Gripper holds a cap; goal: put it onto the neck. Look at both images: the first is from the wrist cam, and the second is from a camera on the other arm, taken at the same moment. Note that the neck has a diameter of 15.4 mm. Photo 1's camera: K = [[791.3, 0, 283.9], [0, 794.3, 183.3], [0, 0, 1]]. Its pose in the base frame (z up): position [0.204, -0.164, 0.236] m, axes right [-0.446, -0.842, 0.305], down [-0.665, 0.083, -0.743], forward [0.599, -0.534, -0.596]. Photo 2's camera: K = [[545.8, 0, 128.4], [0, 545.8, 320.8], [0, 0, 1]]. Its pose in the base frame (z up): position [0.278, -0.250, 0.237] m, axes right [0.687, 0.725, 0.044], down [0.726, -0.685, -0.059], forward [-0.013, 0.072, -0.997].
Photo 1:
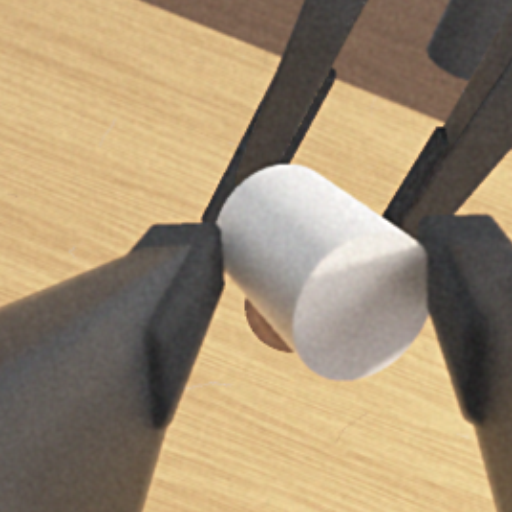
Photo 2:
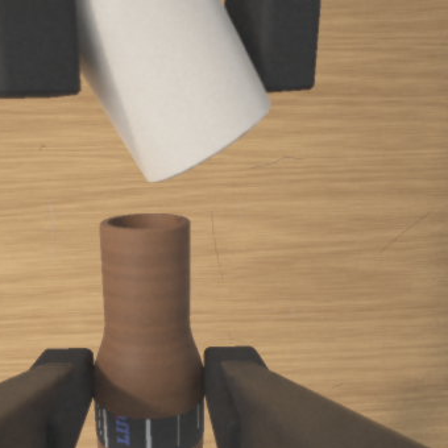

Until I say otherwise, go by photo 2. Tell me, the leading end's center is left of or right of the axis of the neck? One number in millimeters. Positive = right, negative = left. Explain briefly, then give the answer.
Leading end at (207, 143), neck at (144, 220)
Gap along the axis ≈ 12.8 mm
Pushed straight on, it lands at (205, 237)
Its miss has a component of 60.6 px right
Scale that way ≈ 6.45 px/mm
Offset = 60.6 / 6.45 = 9.4 mm
Answer: 9.4
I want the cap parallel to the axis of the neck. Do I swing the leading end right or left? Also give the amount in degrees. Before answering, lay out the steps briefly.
Leading end at (207, 143)
10 mm back along its center line: (169, 75)
If it were straight, that would be at (208, 61)
The difference has a component of 39.5 px left
At about 7.85 px/mm, that's 39.5 / 7.85 = 5.0 mm
Its rear end leans asin(5.0 / 10) = 30° that way, so its leading end points right
Answer: 30 degrees left
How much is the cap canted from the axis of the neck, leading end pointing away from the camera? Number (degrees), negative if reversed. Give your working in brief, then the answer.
If it were straight, the cap would be seen about 87° from end-on
It's seen about 80° from end-on
Its rear end leans 87 - 80 = 7° closer to the camera, so its leading end points farther from the camera
Answer: 7
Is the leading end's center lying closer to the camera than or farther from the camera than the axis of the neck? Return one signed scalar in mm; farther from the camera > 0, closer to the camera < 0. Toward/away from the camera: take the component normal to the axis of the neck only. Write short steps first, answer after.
Photo 2: leading end at (207, 143), neck at (144, 220)
Photo 1: leading end at (277, 228), neck at (292, 308)
Let g be the gap along the axis, d the offset away from photo 2's camera, and s the offset to the right in photo 2
s ≈ 9.4 mm
In photo 2 it looks 10.0 mm out along the axis: 0.98 g + 0.18 d - 0.01 s = 10.0
In photo 1 it looks -10.5 mm out along the axis: 0.36 g + 0.87 d - 0.35 s = -10.5
Solving: g = 12.8 mm, d = -13.6 mm
Answer: -13.6
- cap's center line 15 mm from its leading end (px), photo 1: (329, 275)
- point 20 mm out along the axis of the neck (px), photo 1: (285, 362)
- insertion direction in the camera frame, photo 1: [0.06, -0.21, 0.98]
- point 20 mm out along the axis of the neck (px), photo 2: (141, 91)
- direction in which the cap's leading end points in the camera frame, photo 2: [0.54, 0.76, 0.36]
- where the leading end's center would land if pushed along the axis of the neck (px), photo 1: (282, 206)
